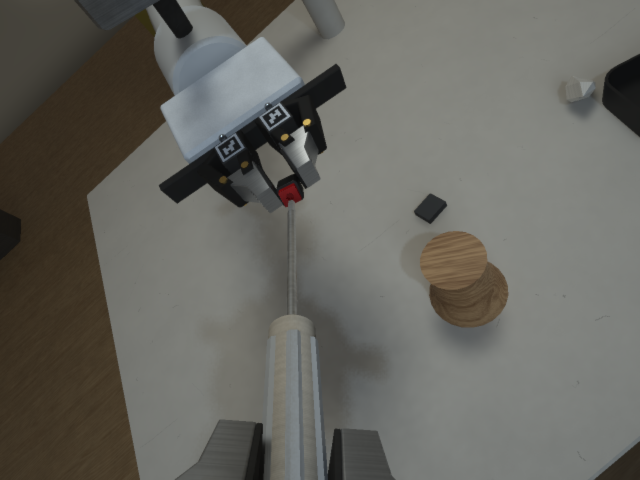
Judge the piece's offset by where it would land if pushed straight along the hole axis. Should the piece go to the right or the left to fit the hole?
It should go to the left.

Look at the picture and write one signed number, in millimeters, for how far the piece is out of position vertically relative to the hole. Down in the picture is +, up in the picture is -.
+1.8 mm

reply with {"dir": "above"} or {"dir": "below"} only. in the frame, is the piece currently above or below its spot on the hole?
{"dir": "below"}

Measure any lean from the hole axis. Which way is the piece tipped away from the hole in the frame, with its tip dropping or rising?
rising

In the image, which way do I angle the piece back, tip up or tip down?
Tip down

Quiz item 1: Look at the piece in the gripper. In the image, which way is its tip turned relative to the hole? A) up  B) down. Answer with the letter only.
A
